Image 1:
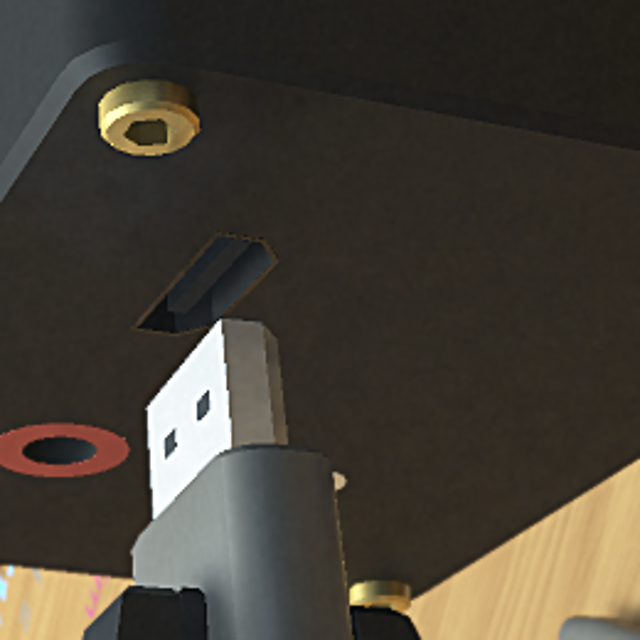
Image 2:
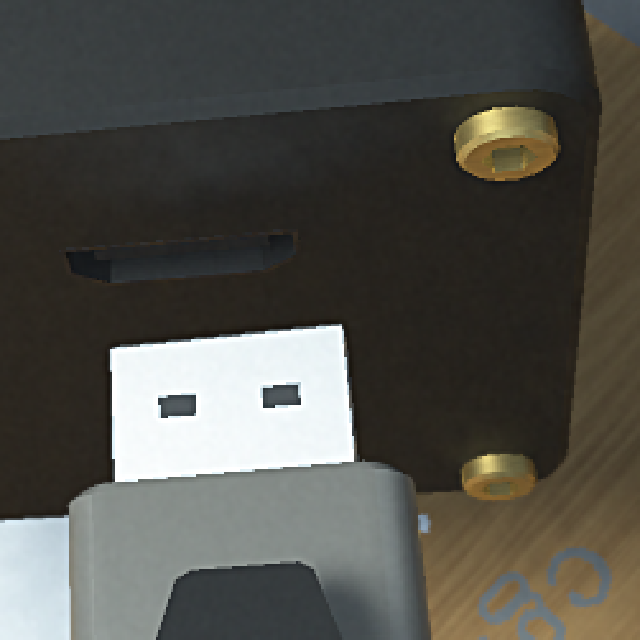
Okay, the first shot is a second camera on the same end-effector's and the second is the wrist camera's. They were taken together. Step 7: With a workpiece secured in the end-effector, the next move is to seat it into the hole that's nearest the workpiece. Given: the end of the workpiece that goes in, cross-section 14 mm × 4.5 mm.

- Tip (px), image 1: (215, 364)
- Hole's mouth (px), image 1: (209, 288)
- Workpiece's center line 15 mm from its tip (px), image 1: (235, 599)
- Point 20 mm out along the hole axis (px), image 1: (227, 583)
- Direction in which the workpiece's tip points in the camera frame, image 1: [-0.02, -0.84, 0.55]
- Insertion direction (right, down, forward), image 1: [0.00, -0.83, 0.55]
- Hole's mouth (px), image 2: (182, 259)
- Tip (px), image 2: (230, 348)
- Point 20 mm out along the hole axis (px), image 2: (196, 568)
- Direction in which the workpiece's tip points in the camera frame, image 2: [-0.01, -0.84, 0.54]
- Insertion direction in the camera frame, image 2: [0.00, -0.83, 0.55]
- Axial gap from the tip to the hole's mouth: 6.9 mm
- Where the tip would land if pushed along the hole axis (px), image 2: (224, 247)
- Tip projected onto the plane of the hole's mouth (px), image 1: (209, 267)

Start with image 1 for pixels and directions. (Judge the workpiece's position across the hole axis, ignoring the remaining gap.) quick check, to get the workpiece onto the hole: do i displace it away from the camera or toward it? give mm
away from the camera, 3.1 mm

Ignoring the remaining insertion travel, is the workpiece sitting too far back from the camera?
No.

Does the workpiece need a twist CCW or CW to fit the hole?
It needs a 3° twist CW.

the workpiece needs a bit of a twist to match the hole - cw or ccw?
cw

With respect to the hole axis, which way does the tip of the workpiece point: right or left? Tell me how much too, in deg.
Left, 1 degree
